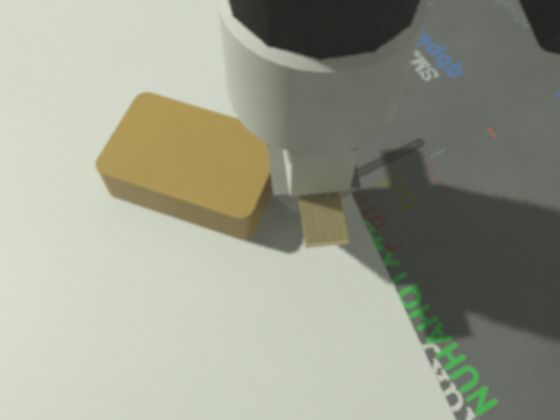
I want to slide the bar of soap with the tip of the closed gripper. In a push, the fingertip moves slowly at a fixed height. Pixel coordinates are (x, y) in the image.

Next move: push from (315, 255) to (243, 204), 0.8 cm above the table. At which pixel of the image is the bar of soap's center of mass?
(193, 163)

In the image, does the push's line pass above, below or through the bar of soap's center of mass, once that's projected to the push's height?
Through it

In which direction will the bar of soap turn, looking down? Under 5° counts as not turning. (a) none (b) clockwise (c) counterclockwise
a
